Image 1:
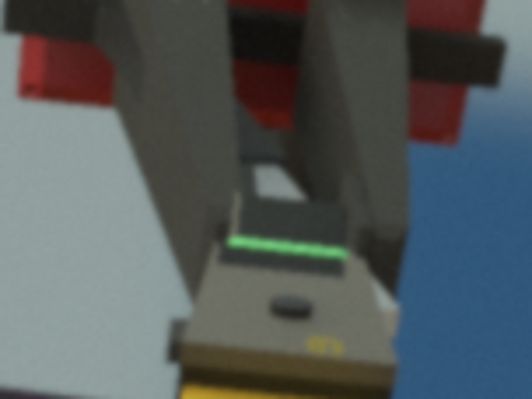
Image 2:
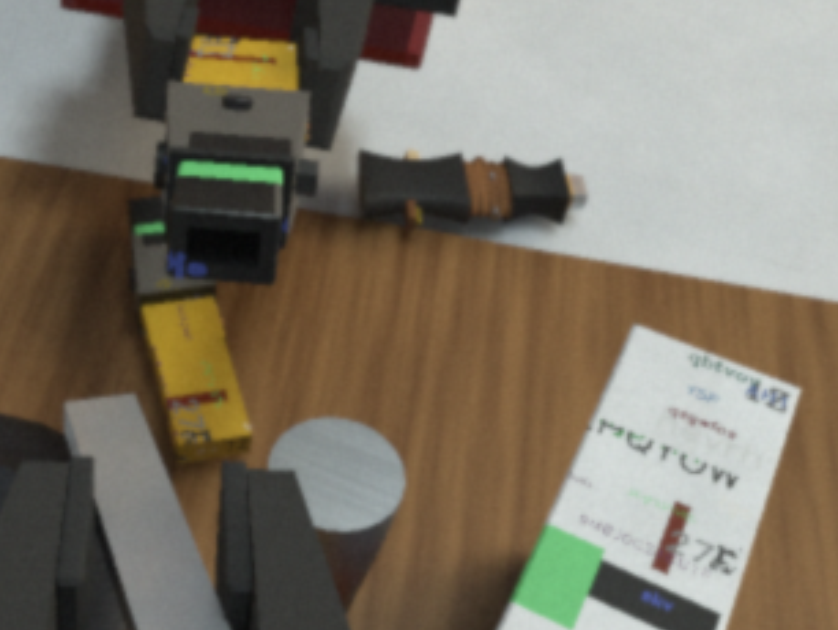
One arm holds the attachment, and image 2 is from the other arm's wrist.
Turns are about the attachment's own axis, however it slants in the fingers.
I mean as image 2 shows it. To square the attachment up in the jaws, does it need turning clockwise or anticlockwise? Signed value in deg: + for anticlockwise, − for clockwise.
-6
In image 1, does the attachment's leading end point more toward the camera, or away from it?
away
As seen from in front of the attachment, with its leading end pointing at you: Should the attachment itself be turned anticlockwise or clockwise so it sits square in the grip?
clockwise
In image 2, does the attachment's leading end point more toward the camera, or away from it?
toward
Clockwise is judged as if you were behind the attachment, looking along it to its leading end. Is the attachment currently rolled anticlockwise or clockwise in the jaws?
clockwise
